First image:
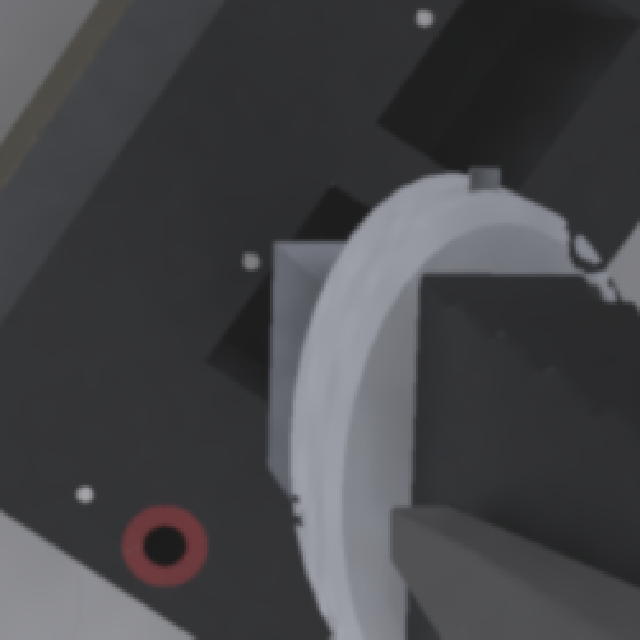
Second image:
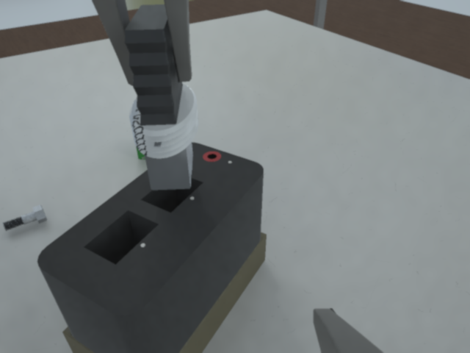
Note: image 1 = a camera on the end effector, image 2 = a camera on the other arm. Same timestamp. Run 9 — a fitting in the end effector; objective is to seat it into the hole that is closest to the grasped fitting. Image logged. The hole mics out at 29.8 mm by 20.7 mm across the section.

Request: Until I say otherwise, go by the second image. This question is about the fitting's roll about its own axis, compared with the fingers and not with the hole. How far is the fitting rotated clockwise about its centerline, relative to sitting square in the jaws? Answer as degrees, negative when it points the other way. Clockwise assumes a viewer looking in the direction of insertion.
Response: -0.2

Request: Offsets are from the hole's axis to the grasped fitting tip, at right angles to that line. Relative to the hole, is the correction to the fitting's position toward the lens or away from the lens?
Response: Toward the lens

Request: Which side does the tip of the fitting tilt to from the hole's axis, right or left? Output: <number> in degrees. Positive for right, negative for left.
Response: 0.5

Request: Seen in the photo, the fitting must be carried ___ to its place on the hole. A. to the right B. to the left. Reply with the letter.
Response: B

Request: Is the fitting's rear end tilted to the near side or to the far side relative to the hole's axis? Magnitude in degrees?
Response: Far side, 0.5°

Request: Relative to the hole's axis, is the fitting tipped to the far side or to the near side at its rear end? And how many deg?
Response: Far side, 0.5°

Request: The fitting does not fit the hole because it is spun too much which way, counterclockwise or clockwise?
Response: counterclockwise
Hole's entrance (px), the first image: [332, 314]
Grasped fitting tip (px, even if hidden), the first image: [348, 352]
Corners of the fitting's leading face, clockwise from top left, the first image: [275, 245], [429, 246], [420, 458], [269, 456]
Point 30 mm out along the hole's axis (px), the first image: [416, 392]
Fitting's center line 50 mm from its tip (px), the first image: [534, 532]
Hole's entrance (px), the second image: [172, 190]
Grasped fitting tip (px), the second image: [173, 173]
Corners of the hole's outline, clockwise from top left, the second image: [140, 199], [174, 171], [203, 182], [170, 212]
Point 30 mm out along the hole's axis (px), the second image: [166, 145]
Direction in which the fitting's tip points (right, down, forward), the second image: [0.02, 0.80, 0.60]
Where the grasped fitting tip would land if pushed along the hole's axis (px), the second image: [175, 188]
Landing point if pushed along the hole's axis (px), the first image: [322, 327]
